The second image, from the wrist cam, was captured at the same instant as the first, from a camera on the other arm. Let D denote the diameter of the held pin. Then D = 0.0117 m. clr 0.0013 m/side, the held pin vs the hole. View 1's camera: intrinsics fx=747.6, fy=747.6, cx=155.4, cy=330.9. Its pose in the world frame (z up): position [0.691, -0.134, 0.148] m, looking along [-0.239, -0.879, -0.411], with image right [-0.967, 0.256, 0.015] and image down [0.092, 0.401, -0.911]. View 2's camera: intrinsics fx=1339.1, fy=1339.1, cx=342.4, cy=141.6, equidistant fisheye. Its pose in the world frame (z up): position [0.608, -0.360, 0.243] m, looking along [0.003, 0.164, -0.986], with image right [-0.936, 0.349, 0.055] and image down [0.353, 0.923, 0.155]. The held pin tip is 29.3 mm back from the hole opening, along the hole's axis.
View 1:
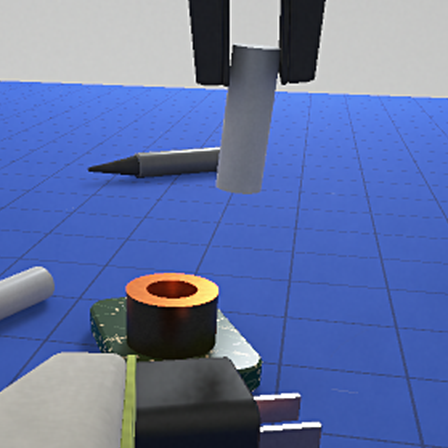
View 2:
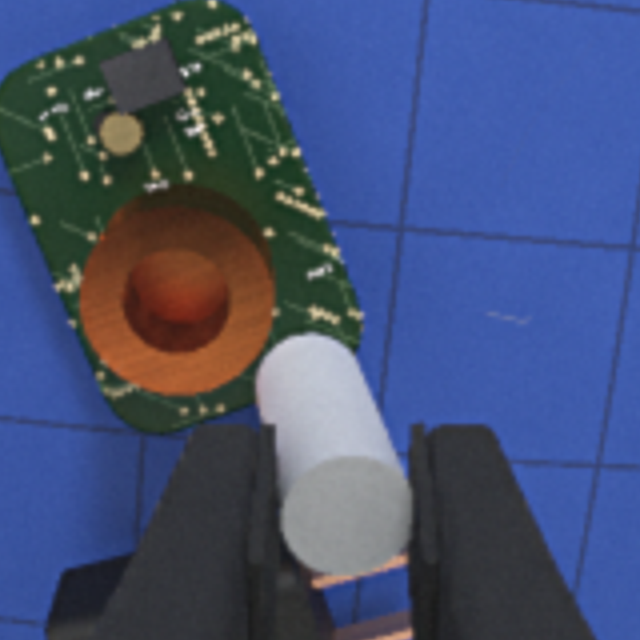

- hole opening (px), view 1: (172, 289)
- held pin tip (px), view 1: (238, 187)
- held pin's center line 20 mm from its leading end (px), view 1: (248, 108)
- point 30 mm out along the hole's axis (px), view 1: (174, 181)
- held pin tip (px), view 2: (309, 384)
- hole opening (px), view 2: (176, 302)
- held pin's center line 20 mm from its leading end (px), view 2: (330, 454)
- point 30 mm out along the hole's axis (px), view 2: (158, 376)
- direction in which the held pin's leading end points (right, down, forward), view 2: [-0.13, -0.16, 0.98]
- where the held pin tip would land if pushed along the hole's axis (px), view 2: (302, 311)
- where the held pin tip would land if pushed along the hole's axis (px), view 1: (231, 293)
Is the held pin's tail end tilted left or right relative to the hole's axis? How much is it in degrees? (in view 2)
4° right
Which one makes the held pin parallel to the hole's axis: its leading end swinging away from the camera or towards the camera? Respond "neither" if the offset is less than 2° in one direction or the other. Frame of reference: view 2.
neither
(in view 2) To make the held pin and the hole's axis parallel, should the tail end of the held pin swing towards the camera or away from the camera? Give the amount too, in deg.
0°
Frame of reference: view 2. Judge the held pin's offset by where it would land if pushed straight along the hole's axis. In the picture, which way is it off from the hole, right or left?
right
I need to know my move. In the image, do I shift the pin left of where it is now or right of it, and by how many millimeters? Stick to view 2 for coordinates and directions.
Left of it, 16.6 mm
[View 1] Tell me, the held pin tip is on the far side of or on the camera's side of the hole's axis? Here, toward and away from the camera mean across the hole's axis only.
camera's side
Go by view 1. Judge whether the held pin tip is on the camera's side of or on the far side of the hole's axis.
camera's side
